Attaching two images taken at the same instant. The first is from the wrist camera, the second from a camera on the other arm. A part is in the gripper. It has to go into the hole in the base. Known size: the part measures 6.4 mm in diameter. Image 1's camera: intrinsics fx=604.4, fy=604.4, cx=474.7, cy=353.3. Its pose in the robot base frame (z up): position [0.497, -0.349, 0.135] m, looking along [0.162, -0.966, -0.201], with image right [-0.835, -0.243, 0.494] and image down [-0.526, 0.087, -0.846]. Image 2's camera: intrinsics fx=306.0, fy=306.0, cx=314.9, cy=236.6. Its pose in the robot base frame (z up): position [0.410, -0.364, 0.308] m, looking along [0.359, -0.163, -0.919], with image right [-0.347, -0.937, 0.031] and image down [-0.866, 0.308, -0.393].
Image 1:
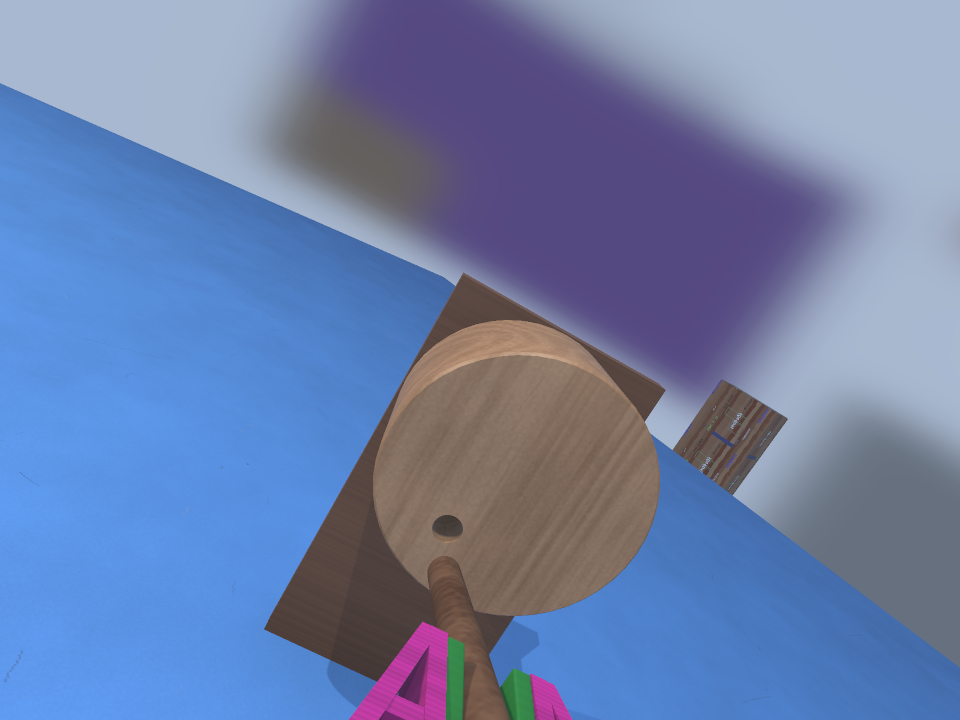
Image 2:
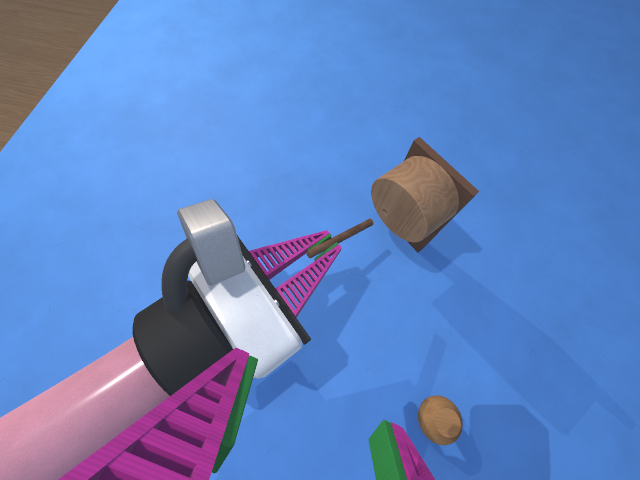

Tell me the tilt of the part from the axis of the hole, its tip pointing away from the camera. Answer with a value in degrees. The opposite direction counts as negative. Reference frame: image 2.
16
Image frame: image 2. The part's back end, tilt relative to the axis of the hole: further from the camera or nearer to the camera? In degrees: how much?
Nearer, 16°
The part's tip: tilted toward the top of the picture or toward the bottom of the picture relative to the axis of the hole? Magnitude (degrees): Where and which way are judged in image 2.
Down, 6°
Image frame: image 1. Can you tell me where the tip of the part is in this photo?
(443, 572)
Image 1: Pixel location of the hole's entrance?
(447, 529)
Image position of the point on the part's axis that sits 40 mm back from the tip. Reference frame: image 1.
(468, 674)
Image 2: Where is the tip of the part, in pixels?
(370, 222)
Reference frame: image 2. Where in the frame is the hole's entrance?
(384, 212)
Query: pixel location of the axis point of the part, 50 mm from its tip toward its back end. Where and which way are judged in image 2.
(326, 245)
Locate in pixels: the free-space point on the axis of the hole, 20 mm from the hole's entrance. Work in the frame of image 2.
(367, 224)
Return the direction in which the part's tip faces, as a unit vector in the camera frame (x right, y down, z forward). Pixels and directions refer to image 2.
[0.77, -0.38, 0.51]
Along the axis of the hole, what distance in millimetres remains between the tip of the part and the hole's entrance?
16.3 mm
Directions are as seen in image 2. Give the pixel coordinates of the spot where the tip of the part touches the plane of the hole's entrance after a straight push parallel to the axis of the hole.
(384, 212)
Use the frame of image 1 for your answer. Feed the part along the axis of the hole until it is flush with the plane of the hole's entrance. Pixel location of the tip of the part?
(447, 528)
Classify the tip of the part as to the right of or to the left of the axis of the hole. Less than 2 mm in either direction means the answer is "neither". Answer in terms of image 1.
neither
